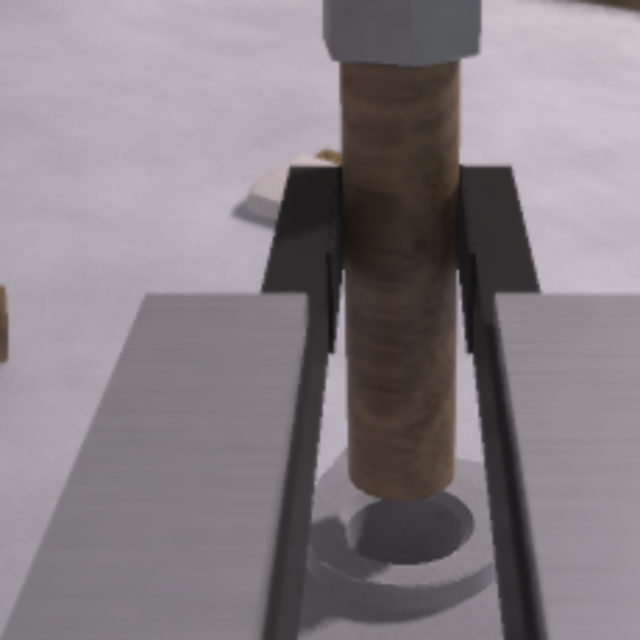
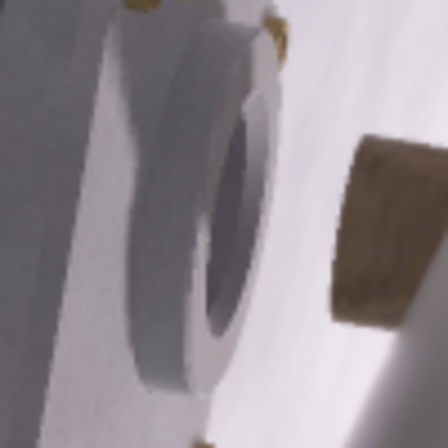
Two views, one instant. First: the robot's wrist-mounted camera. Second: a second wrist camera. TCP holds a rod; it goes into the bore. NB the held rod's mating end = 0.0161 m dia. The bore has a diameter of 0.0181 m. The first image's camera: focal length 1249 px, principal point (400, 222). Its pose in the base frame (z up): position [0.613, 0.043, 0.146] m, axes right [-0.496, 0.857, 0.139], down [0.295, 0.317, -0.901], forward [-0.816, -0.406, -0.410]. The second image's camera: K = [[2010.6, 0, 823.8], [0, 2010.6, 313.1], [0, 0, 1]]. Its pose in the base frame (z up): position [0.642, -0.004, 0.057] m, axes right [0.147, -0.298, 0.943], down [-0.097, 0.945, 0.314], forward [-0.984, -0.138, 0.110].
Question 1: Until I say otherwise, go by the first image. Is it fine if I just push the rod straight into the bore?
Yes. It's lined up and straight, so push it straight in.
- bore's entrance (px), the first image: (405, 522)
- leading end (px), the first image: (401, 470)
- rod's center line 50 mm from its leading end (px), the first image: (400, 153)
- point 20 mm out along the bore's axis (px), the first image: (405, 407)
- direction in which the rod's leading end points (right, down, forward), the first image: [0.00, 0.93, 0.36]
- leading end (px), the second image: (350, 228)
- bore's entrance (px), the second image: (238, 214)
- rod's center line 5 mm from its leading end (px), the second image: (410, 238)
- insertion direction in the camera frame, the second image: [-0.98, -0.17, -0.11]
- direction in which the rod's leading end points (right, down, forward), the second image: [-0.98, -0.16, -0.11]
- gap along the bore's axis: 9 mm
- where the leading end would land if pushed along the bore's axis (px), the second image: (238, 208)
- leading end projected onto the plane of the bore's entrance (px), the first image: (401, 522)
